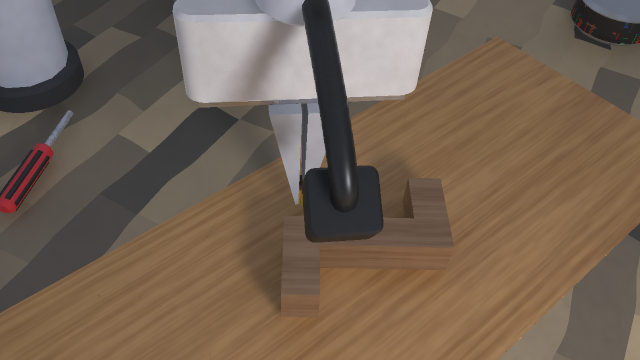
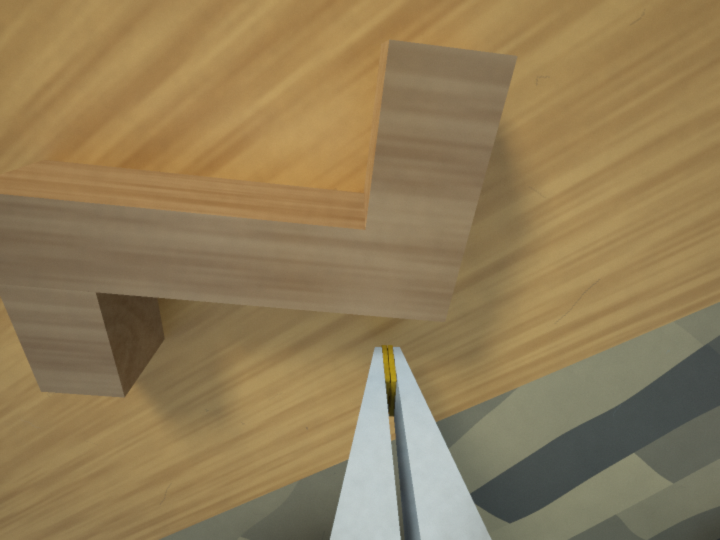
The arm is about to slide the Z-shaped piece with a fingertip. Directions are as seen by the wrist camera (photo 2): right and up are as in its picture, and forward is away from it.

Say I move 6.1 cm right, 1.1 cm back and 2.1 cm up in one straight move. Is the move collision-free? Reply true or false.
true

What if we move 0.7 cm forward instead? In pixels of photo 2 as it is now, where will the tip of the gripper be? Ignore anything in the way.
(384, 357)

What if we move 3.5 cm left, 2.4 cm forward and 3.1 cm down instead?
(294, 423)
